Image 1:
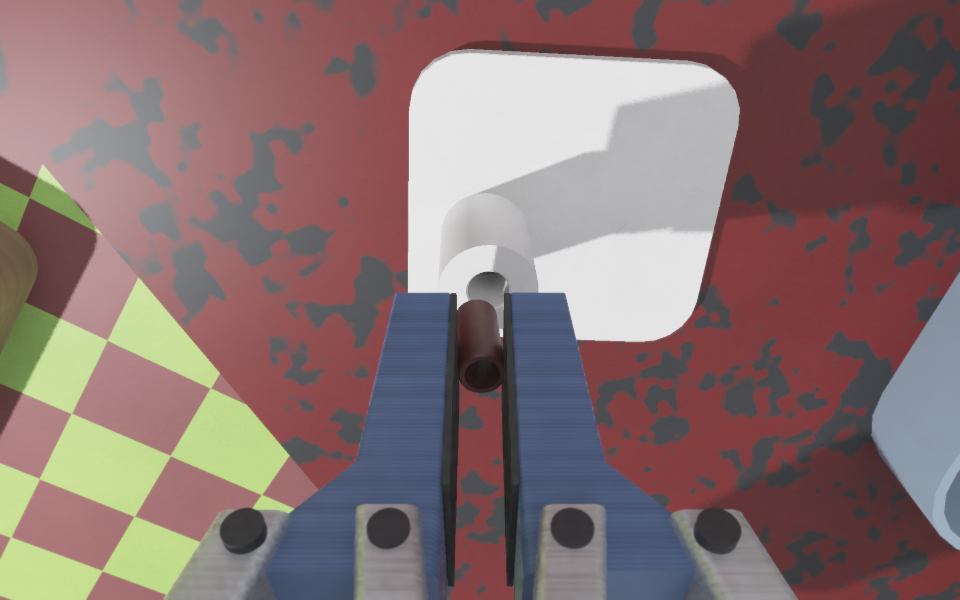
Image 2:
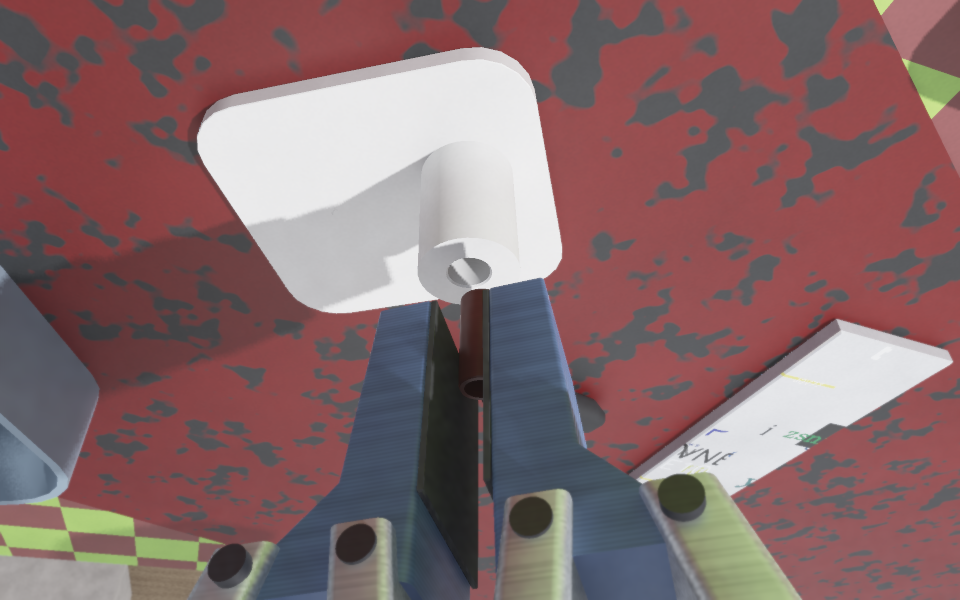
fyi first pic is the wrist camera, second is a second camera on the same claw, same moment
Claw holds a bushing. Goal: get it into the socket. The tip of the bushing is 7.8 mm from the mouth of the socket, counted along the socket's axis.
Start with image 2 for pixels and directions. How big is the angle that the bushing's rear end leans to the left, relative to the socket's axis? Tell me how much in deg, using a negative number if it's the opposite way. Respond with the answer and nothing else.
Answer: 2
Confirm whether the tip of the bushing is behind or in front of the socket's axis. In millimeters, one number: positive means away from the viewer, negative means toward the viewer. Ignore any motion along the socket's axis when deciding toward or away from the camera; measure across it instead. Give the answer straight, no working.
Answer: -1.5
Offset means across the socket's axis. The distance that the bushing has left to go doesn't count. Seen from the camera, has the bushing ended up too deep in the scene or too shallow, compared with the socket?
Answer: Too shallow
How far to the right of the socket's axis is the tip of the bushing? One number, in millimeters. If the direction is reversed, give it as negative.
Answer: 2.1
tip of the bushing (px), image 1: (476, 317)
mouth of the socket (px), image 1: (488, 290)
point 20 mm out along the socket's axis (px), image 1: (493, 352)
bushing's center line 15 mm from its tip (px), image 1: (481, 367)
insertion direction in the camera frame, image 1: [-0.03, -0.50, 0.87]
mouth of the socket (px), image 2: (469, 273)
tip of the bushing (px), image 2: (482, 301)
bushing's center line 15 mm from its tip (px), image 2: (481, 377)
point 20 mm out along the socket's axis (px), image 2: (471, 368)
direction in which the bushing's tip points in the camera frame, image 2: [0.01, -0.79, 0.61]
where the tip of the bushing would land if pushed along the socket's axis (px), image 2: (480, 267)
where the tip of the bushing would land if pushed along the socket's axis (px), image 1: (475, 295)
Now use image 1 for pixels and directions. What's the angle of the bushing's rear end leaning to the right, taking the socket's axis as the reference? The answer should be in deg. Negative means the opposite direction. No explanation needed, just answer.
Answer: 2
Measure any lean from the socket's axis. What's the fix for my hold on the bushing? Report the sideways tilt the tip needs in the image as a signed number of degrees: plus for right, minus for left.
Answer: 2°
